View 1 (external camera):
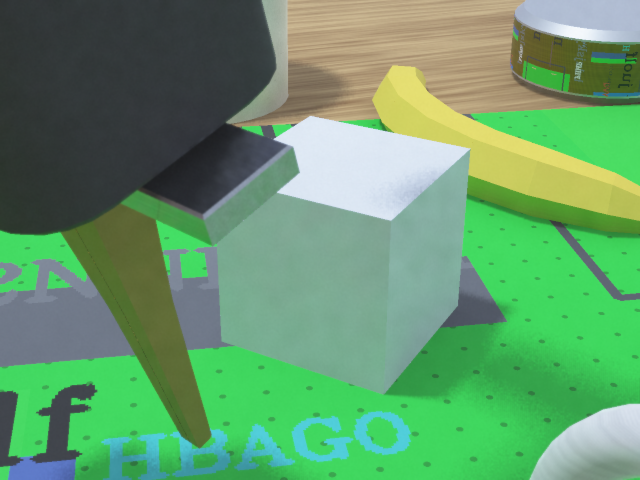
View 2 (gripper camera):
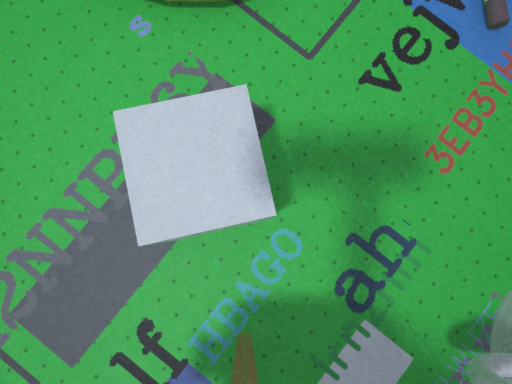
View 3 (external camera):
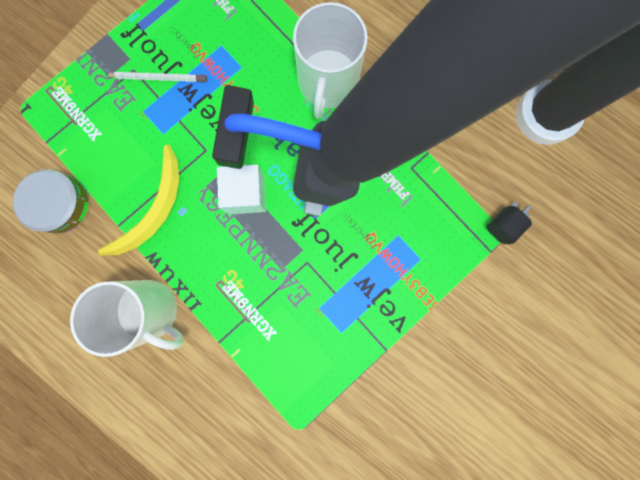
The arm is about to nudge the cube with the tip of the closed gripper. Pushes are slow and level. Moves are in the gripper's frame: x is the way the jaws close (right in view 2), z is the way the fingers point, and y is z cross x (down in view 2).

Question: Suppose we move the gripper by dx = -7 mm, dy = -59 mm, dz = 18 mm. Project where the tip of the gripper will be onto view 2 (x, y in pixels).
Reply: (231, 207)

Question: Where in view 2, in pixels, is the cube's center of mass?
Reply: (202, 173)

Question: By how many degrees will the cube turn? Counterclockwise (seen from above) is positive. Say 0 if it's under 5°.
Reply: 7
